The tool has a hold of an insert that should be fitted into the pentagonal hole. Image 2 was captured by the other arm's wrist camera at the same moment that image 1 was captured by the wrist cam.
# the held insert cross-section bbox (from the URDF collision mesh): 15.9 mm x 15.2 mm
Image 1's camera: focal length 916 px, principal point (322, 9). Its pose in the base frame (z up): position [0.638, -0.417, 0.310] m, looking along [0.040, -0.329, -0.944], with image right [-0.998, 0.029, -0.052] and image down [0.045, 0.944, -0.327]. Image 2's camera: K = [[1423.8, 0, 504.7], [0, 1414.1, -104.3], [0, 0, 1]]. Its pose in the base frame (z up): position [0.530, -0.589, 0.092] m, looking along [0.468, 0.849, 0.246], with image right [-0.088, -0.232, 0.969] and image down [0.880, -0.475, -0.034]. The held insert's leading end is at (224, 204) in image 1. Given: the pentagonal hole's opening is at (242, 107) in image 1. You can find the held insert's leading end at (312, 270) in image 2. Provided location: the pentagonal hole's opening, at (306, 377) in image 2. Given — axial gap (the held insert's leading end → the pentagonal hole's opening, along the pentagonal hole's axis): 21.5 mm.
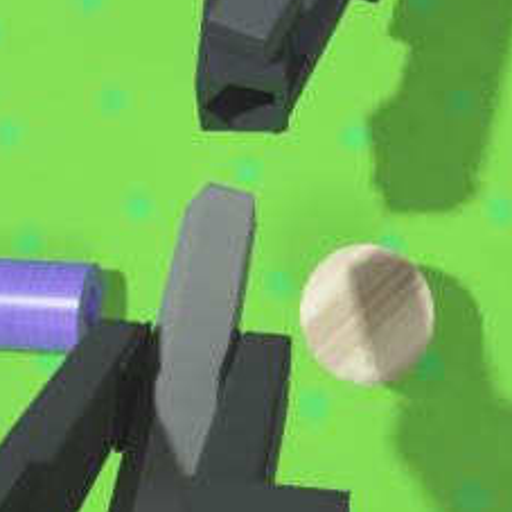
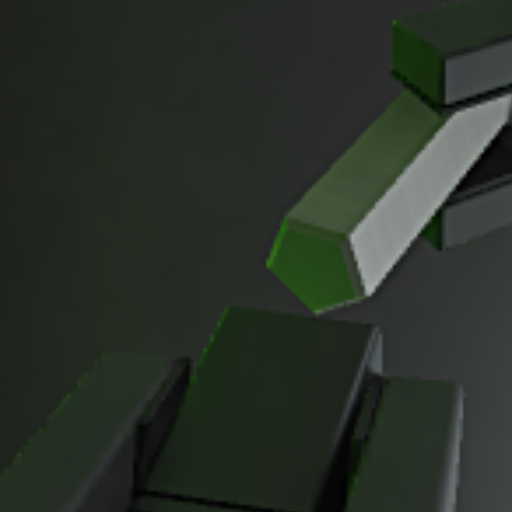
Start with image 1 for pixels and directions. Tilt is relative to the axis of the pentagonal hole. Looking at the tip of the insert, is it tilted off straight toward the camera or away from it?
Away
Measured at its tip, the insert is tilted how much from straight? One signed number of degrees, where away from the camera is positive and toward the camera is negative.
+12°
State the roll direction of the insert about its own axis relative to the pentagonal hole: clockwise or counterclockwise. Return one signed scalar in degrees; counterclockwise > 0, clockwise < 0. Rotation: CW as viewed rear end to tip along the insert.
2
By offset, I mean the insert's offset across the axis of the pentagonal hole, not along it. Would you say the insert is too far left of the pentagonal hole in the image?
Yes
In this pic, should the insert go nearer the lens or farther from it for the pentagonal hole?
Nearer
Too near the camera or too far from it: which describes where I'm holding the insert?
Too far from it.
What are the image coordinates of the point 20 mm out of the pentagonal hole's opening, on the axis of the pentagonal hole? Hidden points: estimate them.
(237, 184)
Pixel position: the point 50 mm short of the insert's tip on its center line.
(178, 426)
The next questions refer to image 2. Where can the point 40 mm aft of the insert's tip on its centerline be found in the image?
(435, 128)
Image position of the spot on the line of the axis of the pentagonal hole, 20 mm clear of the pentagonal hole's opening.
(349, 267)
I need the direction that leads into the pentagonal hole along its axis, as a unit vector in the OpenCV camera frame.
[-0.17, 0.45, -0.88]
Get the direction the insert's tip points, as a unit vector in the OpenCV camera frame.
[-0.38, 0.35, -0.86]
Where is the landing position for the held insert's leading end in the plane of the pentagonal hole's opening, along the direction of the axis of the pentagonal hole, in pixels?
(262, 388)
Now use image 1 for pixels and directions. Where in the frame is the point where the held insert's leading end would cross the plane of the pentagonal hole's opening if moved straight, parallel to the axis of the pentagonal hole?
(231, 121)
